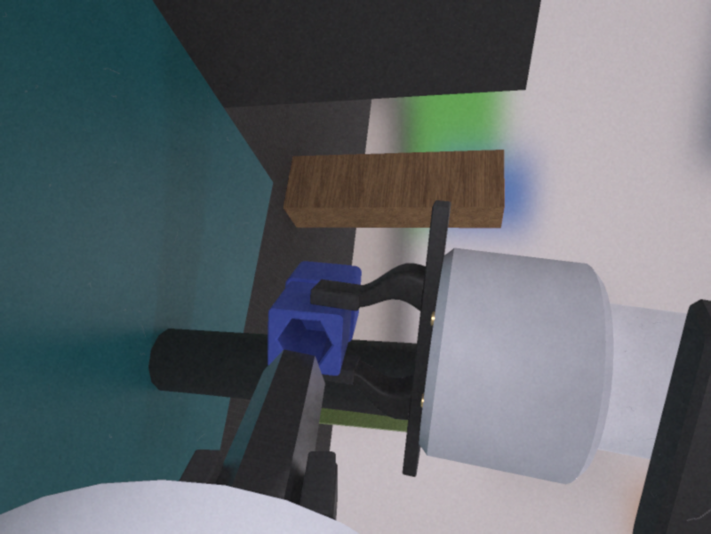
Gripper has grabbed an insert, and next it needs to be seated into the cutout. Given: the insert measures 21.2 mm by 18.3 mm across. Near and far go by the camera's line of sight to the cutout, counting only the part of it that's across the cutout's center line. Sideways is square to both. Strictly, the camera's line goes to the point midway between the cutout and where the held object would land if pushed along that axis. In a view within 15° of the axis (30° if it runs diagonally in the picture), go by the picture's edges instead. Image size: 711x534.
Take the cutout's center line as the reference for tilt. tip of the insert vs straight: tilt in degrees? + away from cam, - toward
+5.0°
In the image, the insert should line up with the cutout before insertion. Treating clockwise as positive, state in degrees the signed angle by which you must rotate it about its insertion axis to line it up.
-8.6°
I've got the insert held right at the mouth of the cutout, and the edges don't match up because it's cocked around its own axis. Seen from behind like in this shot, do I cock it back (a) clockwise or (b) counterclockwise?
b
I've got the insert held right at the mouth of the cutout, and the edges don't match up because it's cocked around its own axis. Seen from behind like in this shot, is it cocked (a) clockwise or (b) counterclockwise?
a
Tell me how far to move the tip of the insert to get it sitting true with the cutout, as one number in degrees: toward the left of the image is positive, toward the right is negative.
-3.8°
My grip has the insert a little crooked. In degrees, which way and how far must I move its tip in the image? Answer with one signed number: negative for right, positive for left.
-3.8°
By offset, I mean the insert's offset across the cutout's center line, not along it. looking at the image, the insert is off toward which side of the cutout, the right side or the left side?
the right side
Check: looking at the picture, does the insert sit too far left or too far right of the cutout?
Too far right
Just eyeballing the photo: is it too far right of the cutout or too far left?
It's too far right.
